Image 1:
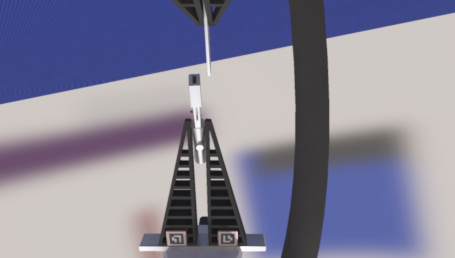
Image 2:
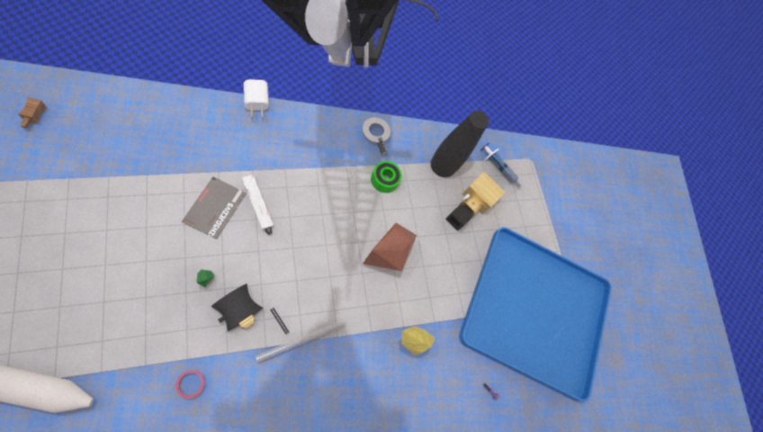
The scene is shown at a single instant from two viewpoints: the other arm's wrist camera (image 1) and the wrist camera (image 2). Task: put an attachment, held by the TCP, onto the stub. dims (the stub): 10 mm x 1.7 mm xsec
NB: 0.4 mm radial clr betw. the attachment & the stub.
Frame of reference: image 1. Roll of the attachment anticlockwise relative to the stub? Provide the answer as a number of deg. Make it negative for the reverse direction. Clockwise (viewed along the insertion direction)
-6

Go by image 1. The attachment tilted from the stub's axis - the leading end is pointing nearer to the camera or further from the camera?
further

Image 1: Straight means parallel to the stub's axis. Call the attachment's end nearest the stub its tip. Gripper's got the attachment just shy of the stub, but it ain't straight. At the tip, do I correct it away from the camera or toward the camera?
Toward

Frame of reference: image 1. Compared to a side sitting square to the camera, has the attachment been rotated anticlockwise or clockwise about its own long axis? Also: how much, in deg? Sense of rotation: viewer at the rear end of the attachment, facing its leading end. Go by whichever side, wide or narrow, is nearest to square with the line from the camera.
anticlockwise, 2°

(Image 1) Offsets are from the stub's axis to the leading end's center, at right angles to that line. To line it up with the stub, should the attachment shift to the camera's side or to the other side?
the other side

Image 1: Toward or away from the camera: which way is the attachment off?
Toward the camera

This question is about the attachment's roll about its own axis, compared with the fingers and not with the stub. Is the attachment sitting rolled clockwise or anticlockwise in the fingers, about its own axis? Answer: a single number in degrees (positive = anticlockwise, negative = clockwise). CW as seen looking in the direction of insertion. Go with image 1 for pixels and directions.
-6
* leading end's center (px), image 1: (194, 79)
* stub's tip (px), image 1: (209, 71)
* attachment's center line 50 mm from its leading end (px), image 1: (199, 137)
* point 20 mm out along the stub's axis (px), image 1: (210, 96)
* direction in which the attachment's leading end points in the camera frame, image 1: [0.00, -0.78, -0.63]
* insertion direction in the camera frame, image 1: [0.00, -0.70, -0.72]
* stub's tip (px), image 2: (366, 55)
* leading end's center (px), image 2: (342, 45)
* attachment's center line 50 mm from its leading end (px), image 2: (333, 29)
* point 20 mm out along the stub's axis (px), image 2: (365, 58)
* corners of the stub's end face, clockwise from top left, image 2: (364, 43), (367, 43), (367, 67), (364, 67)
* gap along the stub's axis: 3.2 mm
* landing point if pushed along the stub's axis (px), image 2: (343, 45)
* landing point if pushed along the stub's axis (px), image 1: (193, 75)

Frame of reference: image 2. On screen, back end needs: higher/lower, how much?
Lower, 7°

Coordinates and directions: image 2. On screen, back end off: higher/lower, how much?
Higher, 7°

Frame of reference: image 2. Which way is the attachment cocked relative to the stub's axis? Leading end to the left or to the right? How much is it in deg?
0°
